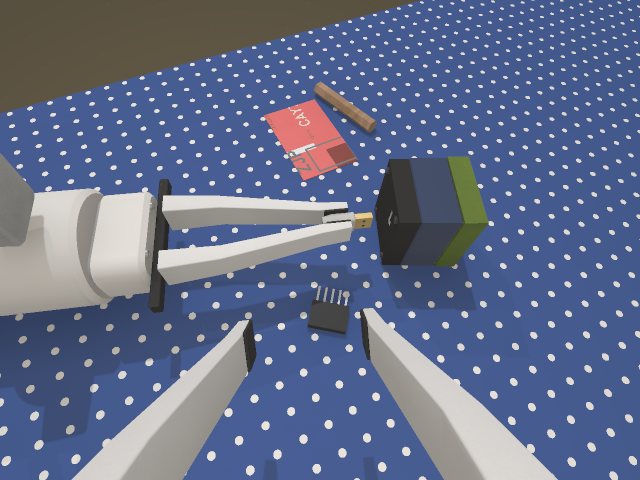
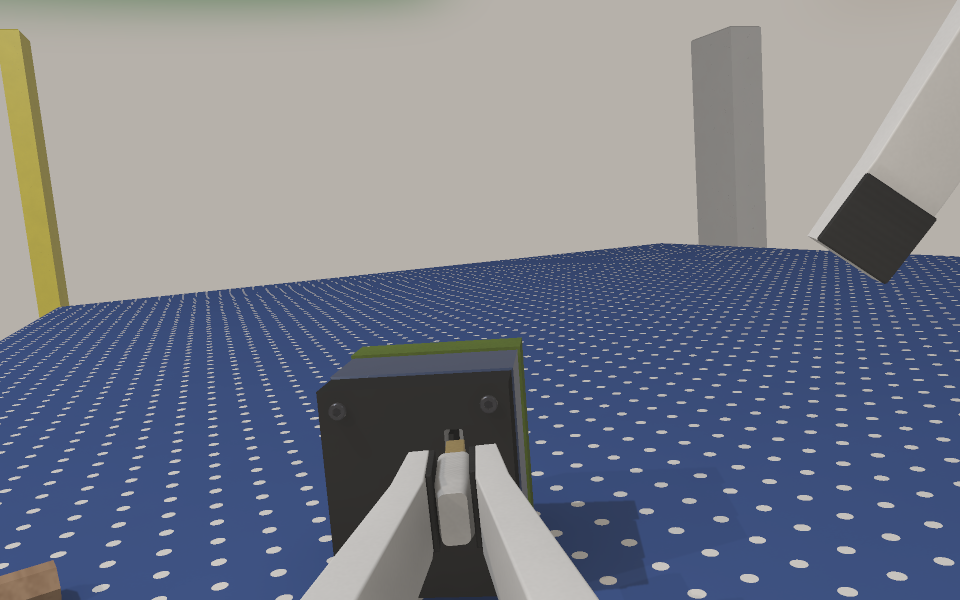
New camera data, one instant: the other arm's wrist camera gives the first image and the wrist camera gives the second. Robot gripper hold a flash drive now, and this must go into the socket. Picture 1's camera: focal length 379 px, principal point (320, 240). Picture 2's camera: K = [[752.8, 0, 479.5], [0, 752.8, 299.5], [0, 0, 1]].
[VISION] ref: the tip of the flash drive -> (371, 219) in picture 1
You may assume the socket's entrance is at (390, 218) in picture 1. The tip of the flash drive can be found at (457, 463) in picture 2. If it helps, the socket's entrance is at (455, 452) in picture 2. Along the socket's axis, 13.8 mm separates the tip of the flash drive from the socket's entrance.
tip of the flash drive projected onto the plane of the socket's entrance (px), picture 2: (464, 444)
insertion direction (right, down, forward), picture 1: [1.00, -0.01, 0.06]
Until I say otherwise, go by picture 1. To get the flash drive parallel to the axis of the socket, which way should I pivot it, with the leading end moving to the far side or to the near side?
near side
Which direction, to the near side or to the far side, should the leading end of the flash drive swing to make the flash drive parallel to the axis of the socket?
near side
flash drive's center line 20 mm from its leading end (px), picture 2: (455, 494)
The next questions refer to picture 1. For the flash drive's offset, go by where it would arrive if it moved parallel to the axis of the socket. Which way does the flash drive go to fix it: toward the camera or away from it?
Away from the camera, 3 mm.
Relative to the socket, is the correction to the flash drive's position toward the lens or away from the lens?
Away from the lens
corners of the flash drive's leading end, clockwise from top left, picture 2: (446, 440), (464, 438), (469, 485), (451, 487)
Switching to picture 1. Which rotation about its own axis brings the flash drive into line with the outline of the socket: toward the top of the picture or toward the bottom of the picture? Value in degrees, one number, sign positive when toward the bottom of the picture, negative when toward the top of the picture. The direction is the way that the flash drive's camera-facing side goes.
1
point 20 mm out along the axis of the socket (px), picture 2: (444, 480)
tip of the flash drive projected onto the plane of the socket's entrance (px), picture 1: (391, 219)
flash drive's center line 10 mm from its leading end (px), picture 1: (356, 221)
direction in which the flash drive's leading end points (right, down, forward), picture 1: [0.99, -0.10, 0.11]
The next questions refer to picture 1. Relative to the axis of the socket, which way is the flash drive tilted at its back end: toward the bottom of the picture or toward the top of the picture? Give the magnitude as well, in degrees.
5° down
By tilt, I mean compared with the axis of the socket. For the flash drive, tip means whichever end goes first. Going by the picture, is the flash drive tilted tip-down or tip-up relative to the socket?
tip-up
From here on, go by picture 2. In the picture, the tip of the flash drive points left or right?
left
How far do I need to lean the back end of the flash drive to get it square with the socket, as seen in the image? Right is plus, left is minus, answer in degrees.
-6°
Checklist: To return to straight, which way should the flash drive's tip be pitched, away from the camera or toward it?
The tip should be pitched 2° toward the camera.
